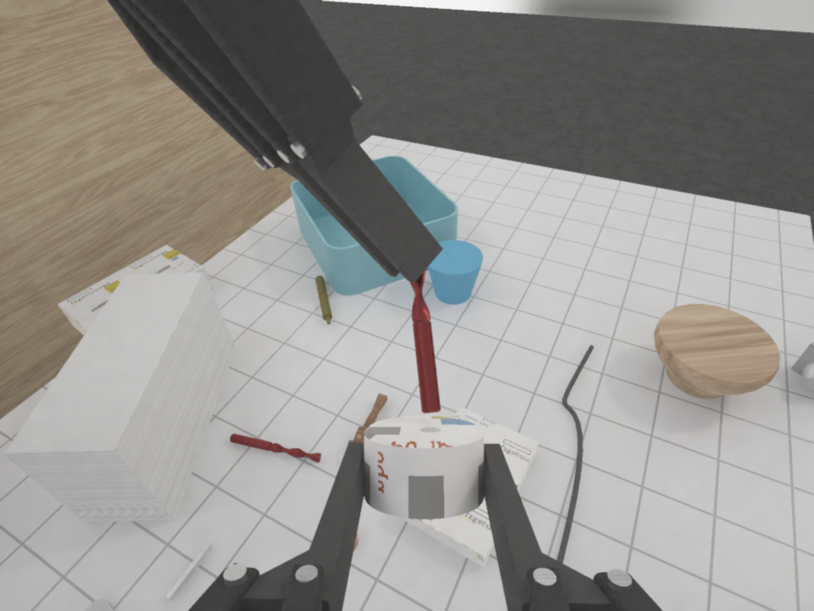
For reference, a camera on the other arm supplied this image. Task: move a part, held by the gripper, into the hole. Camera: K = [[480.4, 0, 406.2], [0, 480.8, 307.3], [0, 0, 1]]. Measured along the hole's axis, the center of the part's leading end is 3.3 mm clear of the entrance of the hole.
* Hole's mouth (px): [430, 429]
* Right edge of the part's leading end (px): [439, 411]
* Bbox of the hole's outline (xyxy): [419, 427, 440, 432]
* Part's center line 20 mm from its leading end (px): [425, 354]
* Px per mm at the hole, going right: 3.1
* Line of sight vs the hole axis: 76.7 degrees
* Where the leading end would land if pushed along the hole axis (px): [431, 422]
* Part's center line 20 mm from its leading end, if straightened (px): [431, 354]

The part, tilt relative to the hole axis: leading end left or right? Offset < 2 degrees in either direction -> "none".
Right

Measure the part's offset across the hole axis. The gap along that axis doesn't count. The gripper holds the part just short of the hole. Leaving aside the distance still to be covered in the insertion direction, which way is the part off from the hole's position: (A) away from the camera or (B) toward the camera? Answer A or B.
A

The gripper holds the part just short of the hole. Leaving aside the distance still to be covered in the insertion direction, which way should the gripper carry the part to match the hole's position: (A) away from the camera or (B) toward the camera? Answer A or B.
B

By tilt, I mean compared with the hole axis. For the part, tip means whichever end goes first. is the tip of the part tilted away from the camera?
no

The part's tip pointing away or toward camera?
toward
